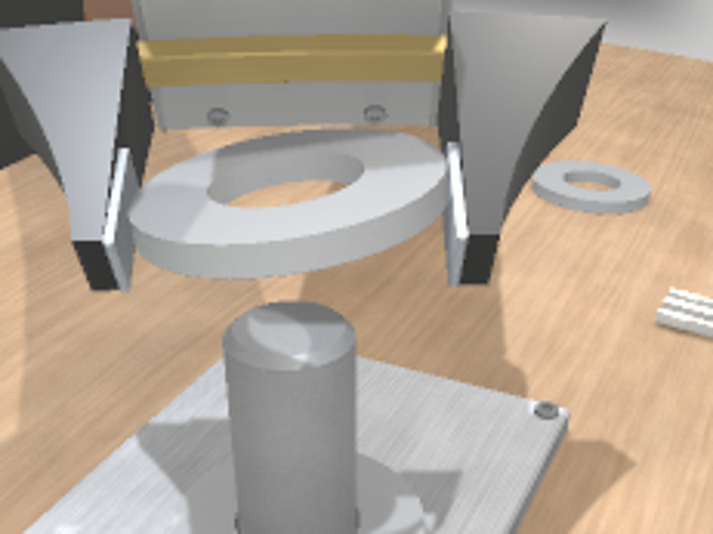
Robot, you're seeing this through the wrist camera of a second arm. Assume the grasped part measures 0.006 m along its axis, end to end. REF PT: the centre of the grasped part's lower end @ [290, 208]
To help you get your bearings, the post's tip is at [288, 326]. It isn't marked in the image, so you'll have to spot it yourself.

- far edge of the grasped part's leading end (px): [288, 160]
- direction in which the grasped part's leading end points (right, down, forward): [0.11, 0.82, 0.56]
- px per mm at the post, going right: 5.2
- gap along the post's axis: 24.9 mm
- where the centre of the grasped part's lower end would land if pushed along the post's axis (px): [294, 331]
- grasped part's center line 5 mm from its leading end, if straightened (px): [289, 182]
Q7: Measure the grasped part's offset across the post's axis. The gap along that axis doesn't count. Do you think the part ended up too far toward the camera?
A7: Yes
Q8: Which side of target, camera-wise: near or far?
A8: Near.
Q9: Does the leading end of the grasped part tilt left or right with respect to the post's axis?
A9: right
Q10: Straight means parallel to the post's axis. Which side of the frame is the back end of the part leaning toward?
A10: Left
